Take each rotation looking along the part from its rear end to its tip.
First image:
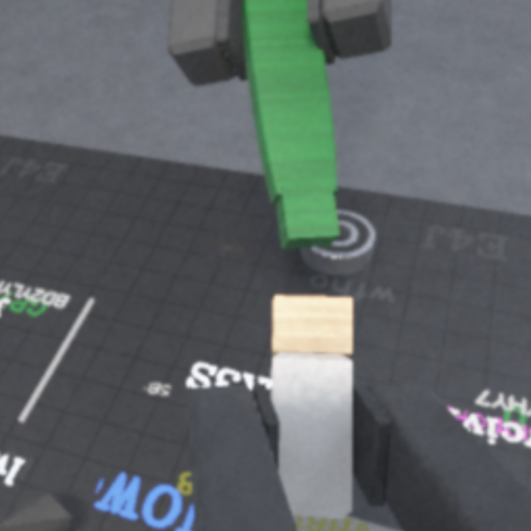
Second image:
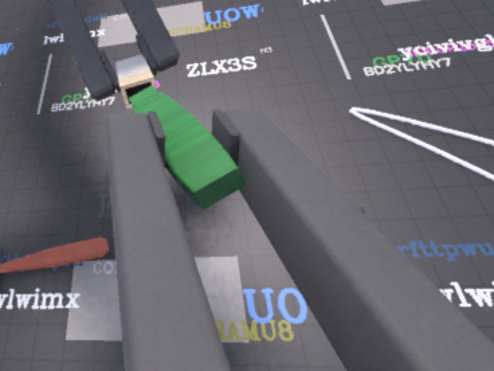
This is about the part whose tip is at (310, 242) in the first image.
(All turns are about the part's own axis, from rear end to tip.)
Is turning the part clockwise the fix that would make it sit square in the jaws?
yes
